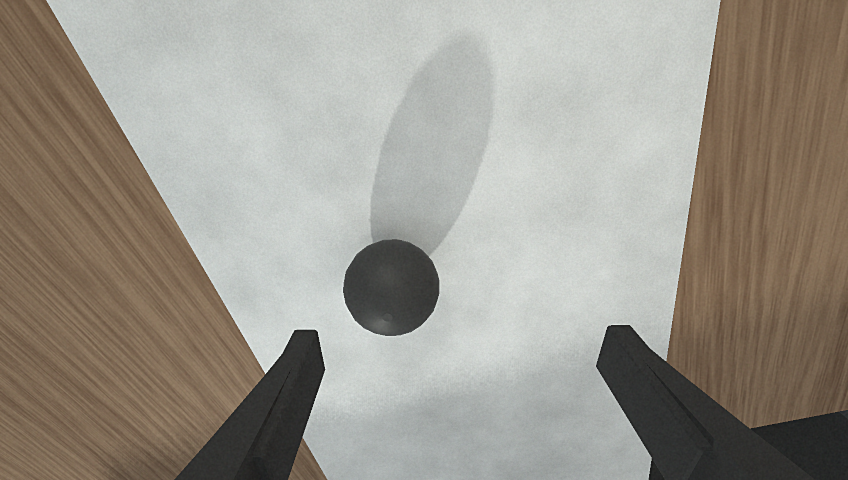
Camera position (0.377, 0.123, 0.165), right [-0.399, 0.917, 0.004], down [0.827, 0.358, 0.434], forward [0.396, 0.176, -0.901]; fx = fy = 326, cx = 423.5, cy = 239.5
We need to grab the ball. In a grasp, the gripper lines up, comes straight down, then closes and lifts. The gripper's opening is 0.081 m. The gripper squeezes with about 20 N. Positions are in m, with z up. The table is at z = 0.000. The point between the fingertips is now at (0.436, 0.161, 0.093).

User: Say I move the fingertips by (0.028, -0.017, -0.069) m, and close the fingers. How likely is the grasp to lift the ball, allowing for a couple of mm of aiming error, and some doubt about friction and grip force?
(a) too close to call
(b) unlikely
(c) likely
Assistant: c

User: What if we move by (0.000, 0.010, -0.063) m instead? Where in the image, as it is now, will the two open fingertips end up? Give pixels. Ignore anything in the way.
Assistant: (379, 257) and (551, 254)

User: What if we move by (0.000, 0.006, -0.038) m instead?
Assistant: (361, 284) and (565, 281)

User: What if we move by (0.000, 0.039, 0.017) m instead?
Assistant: (445, 440) and (751, 436)

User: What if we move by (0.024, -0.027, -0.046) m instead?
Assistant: (276, 290) and (463, 288)

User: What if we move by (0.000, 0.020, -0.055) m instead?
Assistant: (398, 273) and (576, 270)

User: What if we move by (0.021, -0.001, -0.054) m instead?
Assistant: (340, 294) and (514, 292)

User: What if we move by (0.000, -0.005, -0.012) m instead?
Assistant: (317, 318) and (569, 314)

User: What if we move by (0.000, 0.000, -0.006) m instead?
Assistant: (327, 335) and (590, 331)
